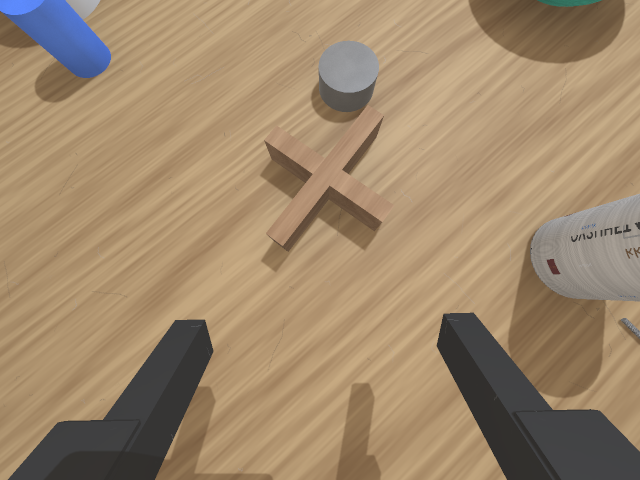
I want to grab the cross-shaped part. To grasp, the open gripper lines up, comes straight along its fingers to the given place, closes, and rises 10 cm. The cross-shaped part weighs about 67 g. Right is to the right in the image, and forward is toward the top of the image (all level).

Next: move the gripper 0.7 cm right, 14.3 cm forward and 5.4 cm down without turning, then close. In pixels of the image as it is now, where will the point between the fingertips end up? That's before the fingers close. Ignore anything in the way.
(332, 118)

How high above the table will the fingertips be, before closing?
4.1 cm

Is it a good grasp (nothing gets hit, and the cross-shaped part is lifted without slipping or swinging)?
No.

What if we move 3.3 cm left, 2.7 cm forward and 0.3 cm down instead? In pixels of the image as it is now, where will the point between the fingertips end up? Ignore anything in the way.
(254, 270)

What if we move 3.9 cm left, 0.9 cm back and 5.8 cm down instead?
(263, 331)

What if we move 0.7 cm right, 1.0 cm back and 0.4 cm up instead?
(340, 357)

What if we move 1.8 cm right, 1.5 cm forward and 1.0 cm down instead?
(360, 294)
